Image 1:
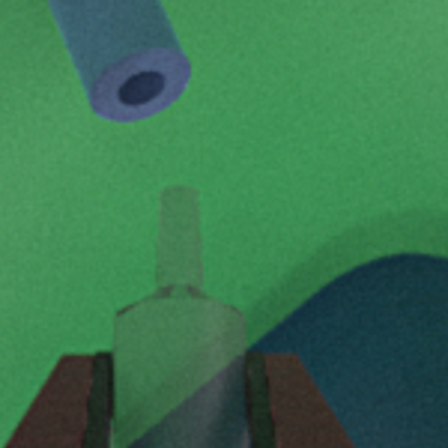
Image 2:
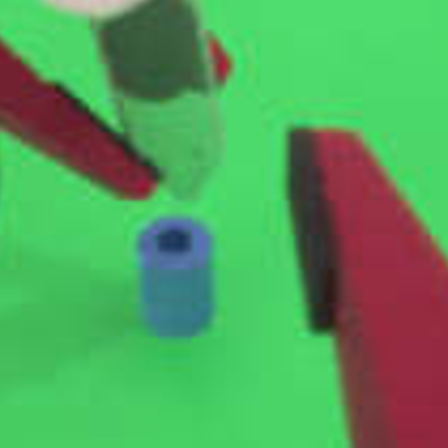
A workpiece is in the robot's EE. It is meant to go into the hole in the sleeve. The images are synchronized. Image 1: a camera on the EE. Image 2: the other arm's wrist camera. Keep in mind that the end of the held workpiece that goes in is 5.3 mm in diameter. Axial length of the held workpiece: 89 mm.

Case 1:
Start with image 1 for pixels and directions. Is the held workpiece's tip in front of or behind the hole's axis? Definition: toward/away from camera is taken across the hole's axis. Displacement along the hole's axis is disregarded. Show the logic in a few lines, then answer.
Image 1: tip at (179, 193), hole at (141, 88)
Image 2: tip at (187, 190), hole at (174, 241)
Let g be the gap along the axis, d the offset away from image 1's camera, and s the offset to the right in image 1
s ≈ -0.8 mm
In image 1 it looks 11.9 mm out along the axis: 0.81 g + 0.58 d = 11.9
In image 2 it looks 2.4 mm across the axis (right is positive): 0.92 d + 0.4 s = 2.4
Solving: g = 12.6 mm, d = 3.0 mm
So: behind
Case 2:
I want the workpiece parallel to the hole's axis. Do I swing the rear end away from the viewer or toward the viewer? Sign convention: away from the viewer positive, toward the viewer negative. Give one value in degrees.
-4
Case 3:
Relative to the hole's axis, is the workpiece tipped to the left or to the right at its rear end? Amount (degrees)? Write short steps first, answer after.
Tip at (179, 193)
20 mm back along its center line: (179, 369)
If it were straight, that would be at (246, 349)
The difference has a component of 70.5 px to the left
At about 9.69 px/mm, that's 70.5 / 9.69 = 7.3 mm
Its rear end leans asin(7.3 / 20) = 21° that way, so its tip points to the right
So: 21 degrees left
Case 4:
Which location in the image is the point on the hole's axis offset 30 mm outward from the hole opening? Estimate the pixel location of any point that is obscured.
(240, 314)
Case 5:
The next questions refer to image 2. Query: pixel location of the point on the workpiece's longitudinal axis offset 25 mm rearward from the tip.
(169, 113)
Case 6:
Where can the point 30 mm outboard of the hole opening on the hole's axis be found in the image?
(167, 93)
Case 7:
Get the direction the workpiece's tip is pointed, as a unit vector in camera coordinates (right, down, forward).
[0.13, 0.47, 0.87]
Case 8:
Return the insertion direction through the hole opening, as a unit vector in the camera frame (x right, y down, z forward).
[0.05, 0.76, 0.65]
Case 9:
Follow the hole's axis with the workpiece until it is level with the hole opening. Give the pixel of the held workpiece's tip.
(190, 249)
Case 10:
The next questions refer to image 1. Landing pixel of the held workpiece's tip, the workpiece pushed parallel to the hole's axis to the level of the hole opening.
(141, 105)
